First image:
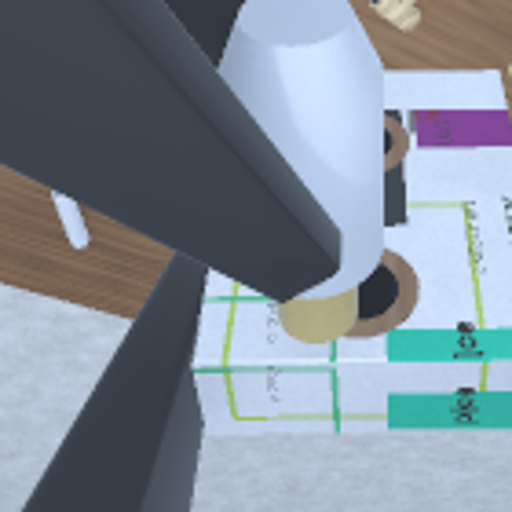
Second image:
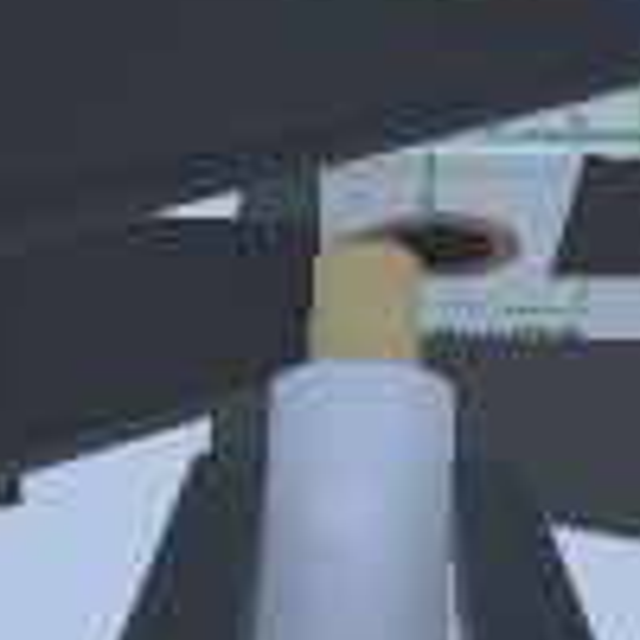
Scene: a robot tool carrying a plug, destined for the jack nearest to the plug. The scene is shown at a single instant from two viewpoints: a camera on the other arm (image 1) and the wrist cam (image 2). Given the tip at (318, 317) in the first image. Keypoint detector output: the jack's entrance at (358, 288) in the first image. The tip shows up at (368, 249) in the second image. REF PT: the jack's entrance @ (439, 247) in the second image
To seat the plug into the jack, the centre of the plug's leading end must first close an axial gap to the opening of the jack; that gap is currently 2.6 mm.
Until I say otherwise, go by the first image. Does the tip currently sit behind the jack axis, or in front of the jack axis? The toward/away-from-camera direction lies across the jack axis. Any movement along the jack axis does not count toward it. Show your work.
The first image: tip at (318, 317), jack at (358, 288)
The second image: tip at (368, 249), jack at (439, 247)
Let g be the gap along the axis, d the offset away from the first image's camera, and s the offset to the right in the first image
s ≈ -5.4 mm
In the first image it looks -3.5 mm out along the axis: 0.65 g + 0.76 d + 0.03 s = -3.5
In the second image it looks 0.2 mm out along the axis: 0.92 g + 0.4 s = 0.2
Solving: g = 2.6 mm, d = -6.6 mm
Answer: in front

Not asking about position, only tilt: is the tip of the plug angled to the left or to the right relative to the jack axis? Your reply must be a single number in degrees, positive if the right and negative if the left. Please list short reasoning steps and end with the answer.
Tip at (318, 317)
30 mm back along its center line: (304, 138)
If it were straight, that would be at (305, 134)
The difference has a component of 0.4 px to the left
At about 9.56 px/mm, that's 0.4 / 9.56 = 0.0 mm
Its tail end leans asin(0.0 / 30) = 0° that way
Answer: 0
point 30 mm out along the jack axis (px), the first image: (353, 112)
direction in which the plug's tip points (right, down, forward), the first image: [0.01, 0.78, 0.63]
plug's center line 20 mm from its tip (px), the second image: (360, 454)
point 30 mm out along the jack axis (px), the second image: (439, 550)
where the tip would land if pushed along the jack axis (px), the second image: (369, 225)
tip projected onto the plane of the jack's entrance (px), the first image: (319, 330)

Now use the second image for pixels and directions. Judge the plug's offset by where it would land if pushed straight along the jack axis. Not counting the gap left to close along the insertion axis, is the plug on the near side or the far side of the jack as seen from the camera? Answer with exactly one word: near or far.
near

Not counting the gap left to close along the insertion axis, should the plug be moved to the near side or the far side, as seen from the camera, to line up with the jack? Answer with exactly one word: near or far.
far

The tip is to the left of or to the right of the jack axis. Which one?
left

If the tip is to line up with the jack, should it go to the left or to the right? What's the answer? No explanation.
right
